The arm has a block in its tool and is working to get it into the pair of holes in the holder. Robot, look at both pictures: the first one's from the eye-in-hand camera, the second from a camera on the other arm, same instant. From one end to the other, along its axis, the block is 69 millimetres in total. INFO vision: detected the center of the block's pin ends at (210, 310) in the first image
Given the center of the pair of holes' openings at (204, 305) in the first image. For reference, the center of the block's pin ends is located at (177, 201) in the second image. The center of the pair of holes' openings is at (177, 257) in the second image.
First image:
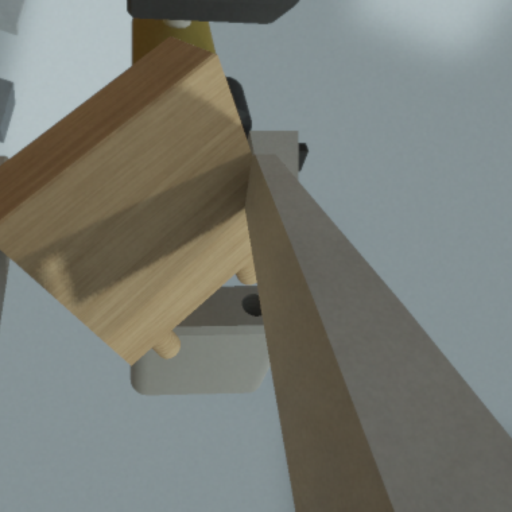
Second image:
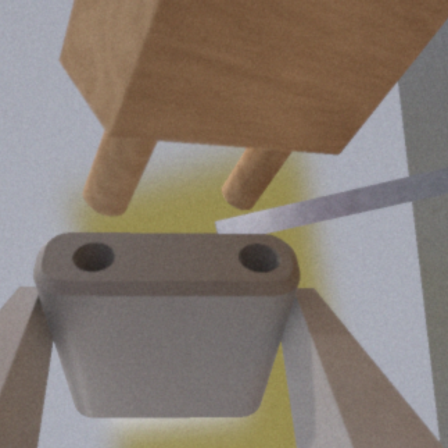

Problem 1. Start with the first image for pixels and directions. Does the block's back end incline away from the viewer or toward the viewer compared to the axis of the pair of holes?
Toward
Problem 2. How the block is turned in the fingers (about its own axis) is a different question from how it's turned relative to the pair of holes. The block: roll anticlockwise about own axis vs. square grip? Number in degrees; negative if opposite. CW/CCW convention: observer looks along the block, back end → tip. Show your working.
Across its tip, its midline runs from (159, 355) to (258, 266)
Square in the fingers, that would run from (149, 324) to (276, 294)
So it's rolled about 32° anticlockwise
So: 32
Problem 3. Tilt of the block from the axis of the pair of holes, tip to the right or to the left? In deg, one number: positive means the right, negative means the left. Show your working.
Tip at (210, 310)
50 mm back along its center line: (134, 195)
If it were straight, that would be at (241, 176)
The difference has a component of 99.2 px to the left
At about 5.15 px/mm, that's 99.2 / 5.15 = 19.3 mm
Its back end leans asin(19.3 / 50) = 23° that way, so its tip points to the right
So: 23
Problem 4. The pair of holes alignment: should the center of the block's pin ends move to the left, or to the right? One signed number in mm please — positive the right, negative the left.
-1.8
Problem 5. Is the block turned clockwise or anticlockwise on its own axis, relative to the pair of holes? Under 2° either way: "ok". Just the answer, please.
Anticlockwise
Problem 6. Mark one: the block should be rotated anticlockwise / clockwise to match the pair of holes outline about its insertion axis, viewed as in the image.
clockwise
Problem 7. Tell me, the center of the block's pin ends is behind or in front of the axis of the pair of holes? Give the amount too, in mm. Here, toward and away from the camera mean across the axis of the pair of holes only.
5.5 mm in front
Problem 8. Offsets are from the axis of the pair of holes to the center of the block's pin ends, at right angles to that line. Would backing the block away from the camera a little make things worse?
No
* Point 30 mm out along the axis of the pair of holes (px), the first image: (218, 241)
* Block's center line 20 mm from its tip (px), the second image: (237, 92)
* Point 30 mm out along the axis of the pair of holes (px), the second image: (180, 79)
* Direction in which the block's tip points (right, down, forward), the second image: [-0.43, 0.57, 0.70]
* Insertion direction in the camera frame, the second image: [-0.03, 0.61, 0.79]
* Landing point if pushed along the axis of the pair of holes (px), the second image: (177, 235)
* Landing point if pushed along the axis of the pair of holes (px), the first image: (207, 323)
